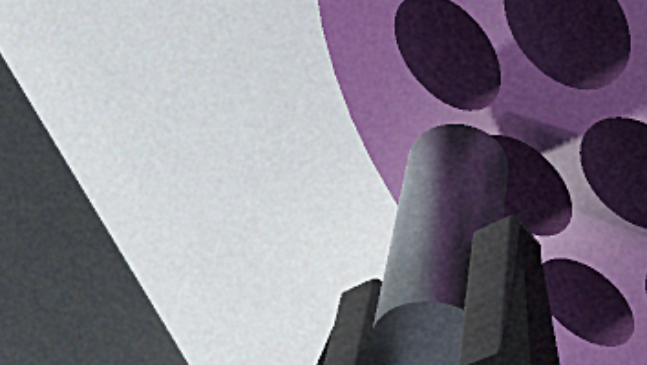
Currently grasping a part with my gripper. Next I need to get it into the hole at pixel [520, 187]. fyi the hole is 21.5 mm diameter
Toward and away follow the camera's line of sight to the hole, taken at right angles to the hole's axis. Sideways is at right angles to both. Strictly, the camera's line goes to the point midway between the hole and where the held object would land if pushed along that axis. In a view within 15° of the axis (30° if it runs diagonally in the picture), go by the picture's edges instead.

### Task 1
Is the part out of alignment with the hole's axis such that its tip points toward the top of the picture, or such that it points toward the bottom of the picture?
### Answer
up
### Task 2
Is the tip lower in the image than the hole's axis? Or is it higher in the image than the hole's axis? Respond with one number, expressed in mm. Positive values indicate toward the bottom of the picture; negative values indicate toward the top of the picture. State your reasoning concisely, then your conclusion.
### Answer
Tip at [458, 165], hole at [520, 187]
Gap along the axis ≈ 7.3 mm
Pushed straight in, it lands at [483, 140]
Its miss has a component of 58.6 px toward the top of the picture
Scale that way ≈ 5.82 px/mm
Offset = 58.6 / 5.82 = 10.1 mm
Final answer: -10.1
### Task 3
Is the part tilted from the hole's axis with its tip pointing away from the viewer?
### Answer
yes
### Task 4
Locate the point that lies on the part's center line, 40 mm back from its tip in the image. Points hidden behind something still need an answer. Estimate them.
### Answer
[432, 342]
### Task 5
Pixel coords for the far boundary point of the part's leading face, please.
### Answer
[436, 198]
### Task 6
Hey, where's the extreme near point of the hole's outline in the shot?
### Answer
[548, 160]
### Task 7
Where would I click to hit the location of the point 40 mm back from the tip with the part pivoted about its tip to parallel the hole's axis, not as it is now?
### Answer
[295, 320]
